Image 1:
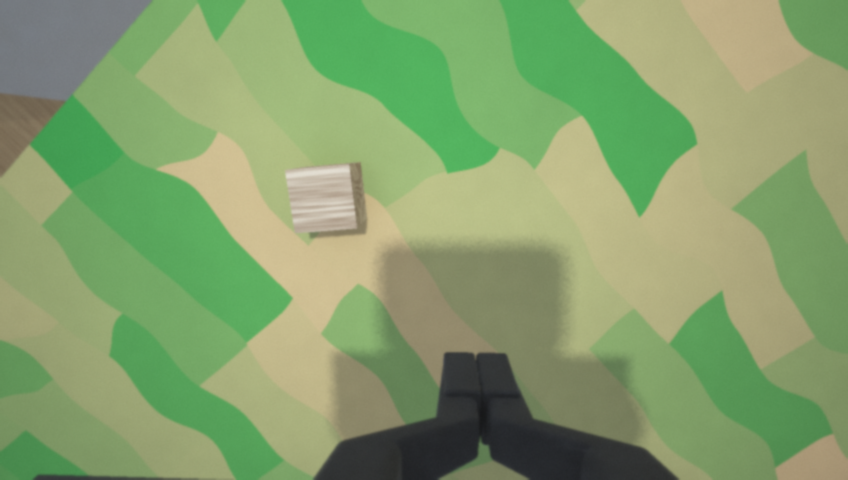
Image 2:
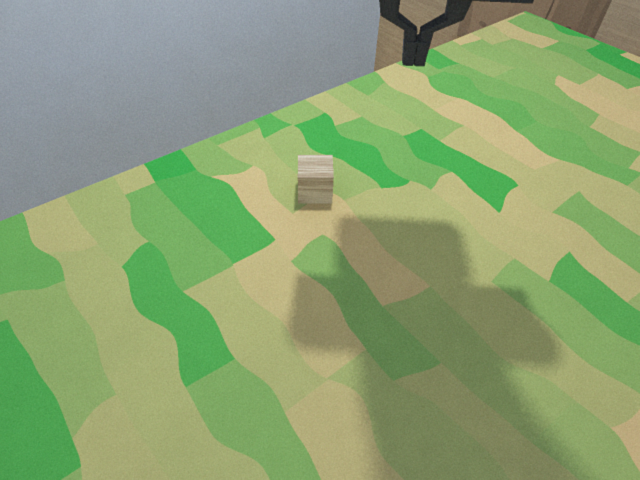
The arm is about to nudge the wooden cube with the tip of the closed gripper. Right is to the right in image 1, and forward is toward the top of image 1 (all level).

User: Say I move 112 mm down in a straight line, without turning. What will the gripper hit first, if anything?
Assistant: Nothing
